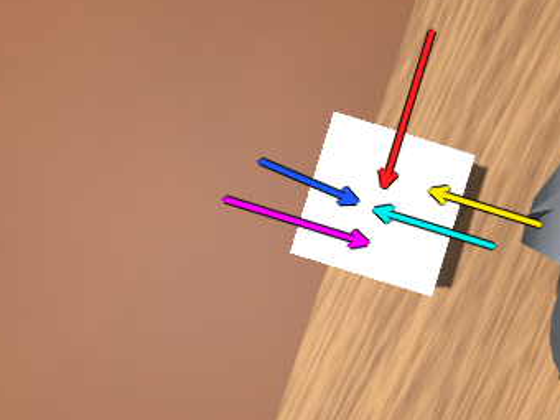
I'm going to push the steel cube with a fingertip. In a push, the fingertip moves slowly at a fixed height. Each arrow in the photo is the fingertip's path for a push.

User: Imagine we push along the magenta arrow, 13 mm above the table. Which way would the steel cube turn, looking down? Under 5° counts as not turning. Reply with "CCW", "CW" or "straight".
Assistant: CCW
